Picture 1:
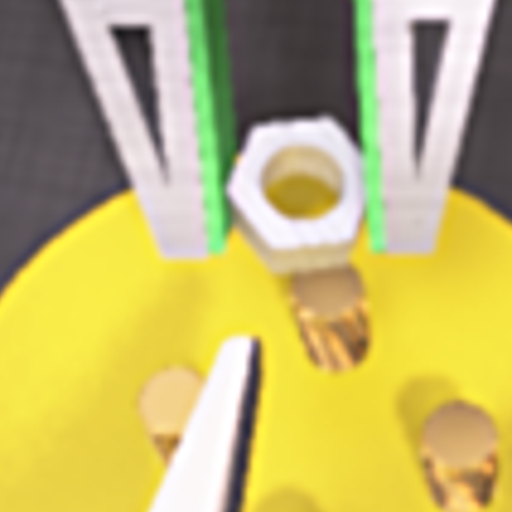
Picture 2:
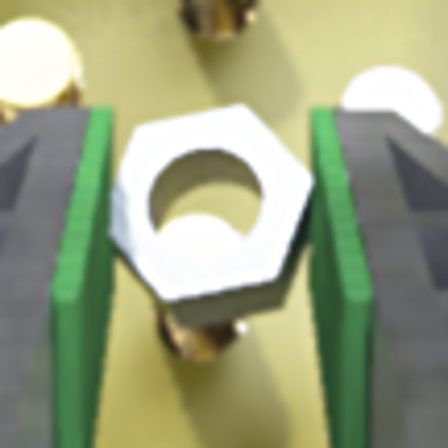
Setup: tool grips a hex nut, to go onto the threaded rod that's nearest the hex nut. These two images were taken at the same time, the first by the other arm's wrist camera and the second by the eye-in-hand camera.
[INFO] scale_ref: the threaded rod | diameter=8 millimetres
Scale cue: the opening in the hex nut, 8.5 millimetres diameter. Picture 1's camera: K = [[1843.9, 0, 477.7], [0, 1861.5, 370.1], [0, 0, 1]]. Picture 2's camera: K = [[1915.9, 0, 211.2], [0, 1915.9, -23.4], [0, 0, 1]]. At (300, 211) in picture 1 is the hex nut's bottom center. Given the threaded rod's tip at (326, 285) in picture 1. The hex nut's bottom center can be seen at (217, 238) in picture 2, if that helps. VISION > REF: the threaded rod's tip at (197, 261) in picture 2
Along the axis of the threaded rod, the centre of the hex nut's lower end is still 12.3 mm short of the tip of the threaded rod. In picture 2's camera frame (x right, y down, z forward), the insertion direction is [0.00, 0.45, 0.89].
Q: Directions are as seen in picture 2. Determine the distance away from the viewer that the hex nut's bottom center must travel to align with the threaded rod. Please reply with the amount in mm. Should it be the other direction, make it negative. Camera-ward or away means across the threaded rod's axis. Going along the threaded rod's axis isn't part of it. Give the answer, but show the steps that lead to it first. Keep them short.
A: Picture 2: bottom at (217, 238), threaded rod at (197, 261)
Picture 1: bottom at (300, 211), threaded rod at (326, 285)
Let g be the gap along the axis, d the offset away from picture 2's camera, and s the offset to the right in picture 2
s ≈ 1.5 mm
In picture 2 it looks 1.6 mm out along the axis: 0.32 g + 0.95 d - 0.02 s = 1.6
In picture 1 it looks 7.8 mm out along the axis: 0.44 g - 0.88 d + 0.17 s = 7.8
Solving: g = 12.3 mm, d = -2.4 mm
Answer: +2.4
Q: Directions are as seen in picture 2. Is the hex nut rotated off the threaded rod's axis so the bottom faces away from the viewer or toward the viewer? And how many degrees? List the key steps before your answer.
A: Bottom at (217, 238)
10 mm back along its center line: (198, 181)
If it were straight, that would be at (218, 189)
The difference has a component of 8.0 px away from the viewer
At about 13.98 px/mm, that's 8.0 / 13.98 = 0.6 mm
Its top leans asin(0.6 / 10) = 3° that way, so its bottom points toward the viewer
Answer: 3 degrees toward
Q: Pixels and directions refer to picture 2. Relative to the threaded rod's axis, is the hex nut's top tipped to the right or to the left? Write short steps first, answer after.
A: Bottom at (217, 238)
10 mm back along its center line: (198, 181)
If it were straight, that would be at (218, 189)
The difference has a component of 19.5 px to the left
At about 14.87 px/mm, that's 19.5 / 14.87 = 1.3 mm
Its top leans asin(1.3 / 10) = 7° that way, so its bottom points to the right
Answer: Left
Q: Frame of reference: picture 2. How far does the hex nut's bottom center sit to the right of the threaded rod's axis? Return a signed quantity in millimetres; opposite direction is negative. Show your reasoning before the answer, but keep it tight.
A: Bottom at (217, 238), threaded rod at (197, 261)
Gap along the axis ≈ 12.3 mm
Pushed straight on, it lands at (217, 291)
Its miss has a component of 19.7 px to the right
Scale that way ≈ 12.85 px/mm
Offset = 19.7 / 12.85 = 1.5 mm
Answer: +1.5
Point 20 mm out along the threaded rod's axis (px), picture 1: (308, 196)
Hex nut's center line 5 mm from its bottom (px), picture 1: (302, 190)
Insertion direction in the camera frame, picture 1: [0.01, 0.39, 0.92]
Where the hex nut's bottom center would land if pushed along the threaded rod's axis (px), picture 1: (312, 265)
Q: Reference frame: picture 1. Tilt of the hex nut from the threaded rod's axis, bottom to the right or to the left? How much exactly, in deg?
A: 7 degrees left
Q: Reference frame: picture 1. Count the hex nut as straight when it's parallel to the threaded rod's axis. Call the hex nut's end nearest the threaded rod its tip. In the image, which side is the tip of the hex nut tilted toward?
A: Left
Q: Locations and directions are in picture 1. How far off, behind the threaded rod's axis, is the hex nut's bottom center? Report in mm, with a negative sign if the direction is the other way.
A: +2.7
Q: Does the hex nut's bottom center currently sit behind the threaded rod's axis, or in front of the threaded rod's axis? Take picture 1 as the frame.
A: Behind
